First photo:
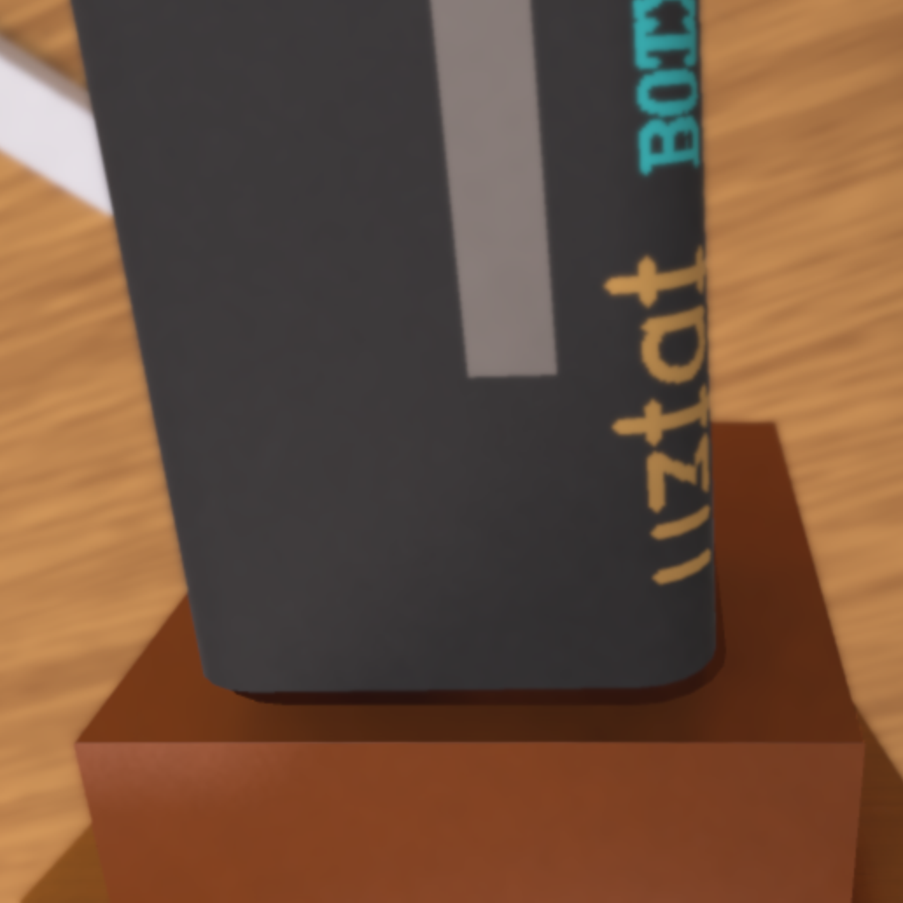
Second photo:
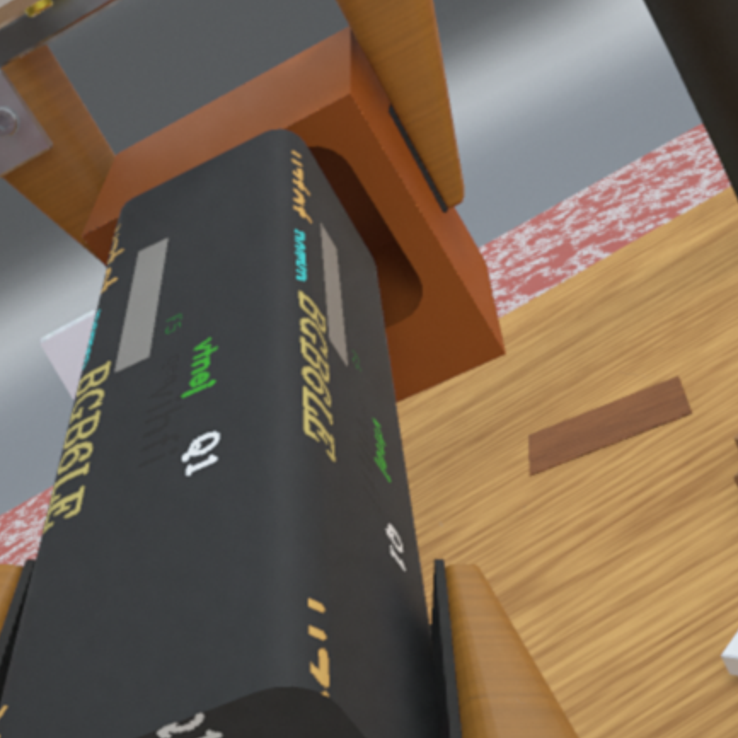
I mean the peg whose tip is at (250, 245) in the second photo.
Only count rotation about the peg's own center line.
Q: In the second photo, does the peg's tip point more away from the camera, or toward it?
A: Away
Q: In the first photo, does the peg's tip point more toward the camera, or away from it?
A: Away
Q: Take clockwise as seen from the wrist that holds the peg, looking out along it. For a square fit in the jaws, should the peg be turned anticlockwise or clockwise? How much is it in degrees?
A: 26.7° clockwise
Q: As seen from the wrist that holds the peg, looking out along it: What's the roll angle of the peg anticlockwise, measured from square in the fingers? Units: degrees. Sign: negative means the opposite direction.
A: 26.7
